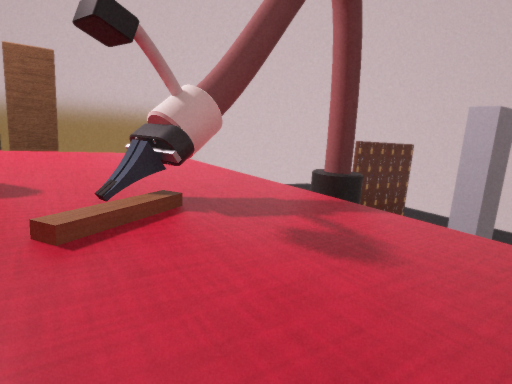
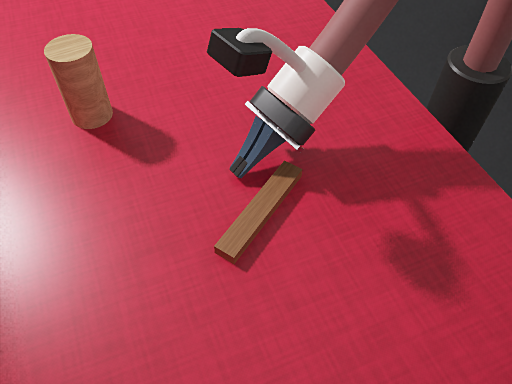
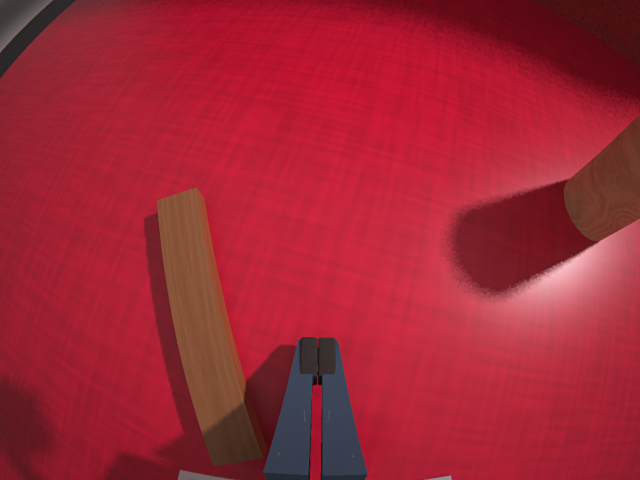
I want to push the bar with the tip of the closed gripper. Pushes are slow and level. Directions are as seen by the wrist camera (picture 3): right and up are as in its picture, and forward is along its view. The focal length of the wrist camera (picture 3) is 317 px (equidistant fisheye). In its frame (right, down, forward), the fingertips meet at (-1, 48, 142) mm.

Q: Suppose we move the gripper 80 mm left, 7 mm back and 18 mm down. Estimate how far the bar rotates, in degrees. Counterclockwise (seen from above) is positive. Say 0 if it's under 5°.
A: -40
